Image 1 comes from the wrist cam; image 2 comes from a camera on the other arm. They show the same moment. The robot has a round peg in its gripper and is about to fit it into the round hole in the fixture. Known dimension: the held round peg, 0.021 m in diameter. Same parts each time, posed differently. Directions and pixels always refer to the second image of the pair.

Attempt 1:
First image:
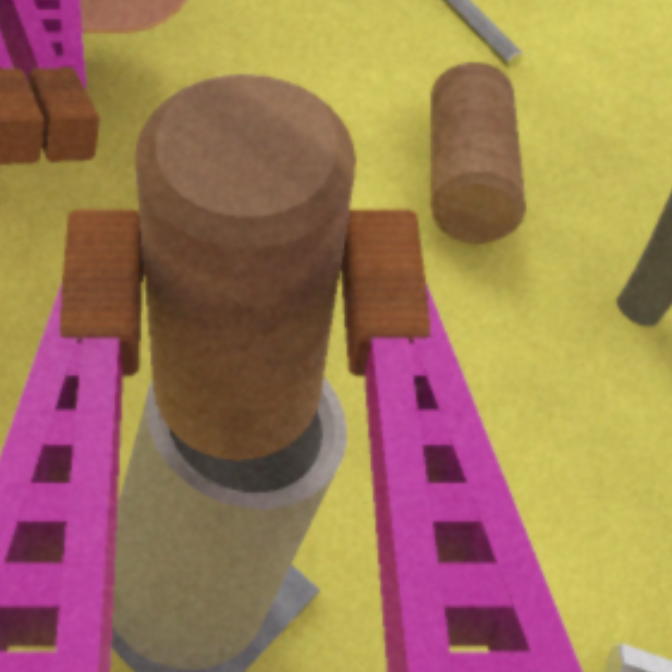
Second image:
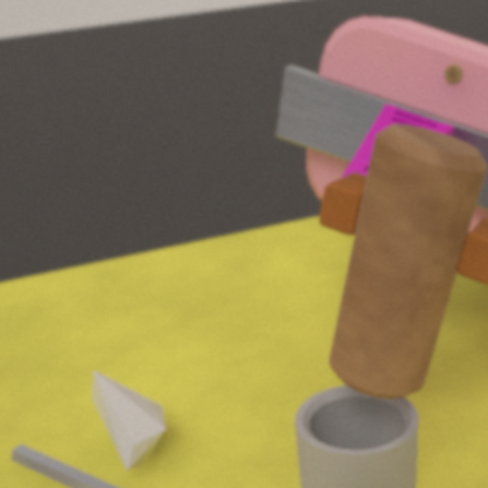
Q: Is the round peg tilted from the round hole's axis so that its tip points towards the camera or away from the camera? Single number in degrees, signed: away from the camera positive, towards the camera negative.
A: -4

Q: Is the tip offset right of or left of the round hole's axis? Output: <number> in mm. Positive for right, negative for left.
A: 4.1
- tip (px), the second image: (375, 378)
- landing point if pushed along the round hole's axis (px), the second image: (375, 414)

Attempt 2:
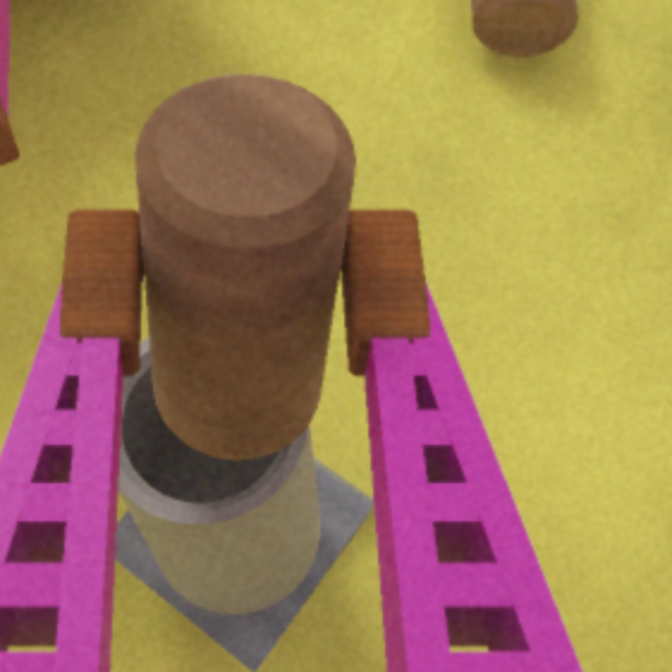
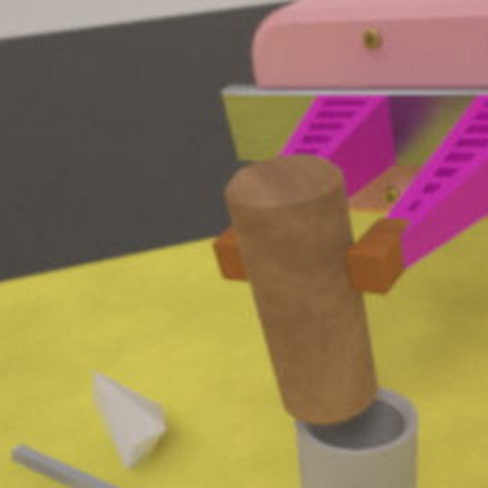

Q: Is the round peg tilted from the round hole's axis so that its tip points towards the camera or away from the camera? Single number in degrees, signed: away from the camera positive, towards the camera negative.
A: 2

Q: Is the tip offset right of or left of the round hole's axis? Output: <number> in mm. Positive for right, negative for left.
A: -5.3
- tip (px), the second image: (332, 400)
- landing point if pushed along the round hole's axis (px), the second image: (332, 417)

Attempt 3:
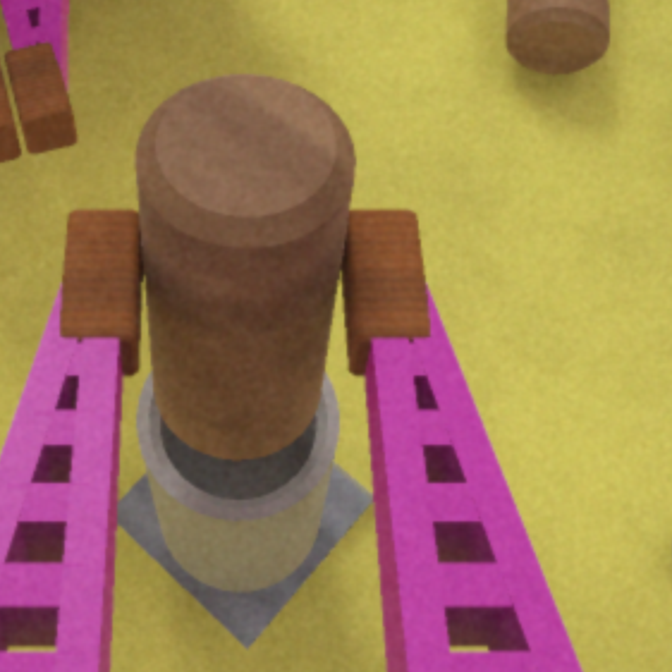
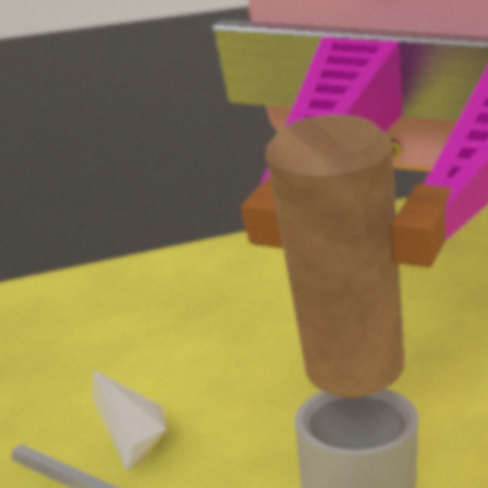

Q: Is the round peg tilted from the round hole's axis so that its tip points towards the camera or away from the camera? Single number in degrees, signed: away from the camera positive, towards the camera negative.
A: 7

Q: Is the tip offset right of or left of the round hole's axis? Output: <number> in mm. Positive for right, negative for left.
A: 0.1
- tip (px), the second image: (356, 371)
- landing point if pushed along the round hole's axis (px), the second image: (357, 417)
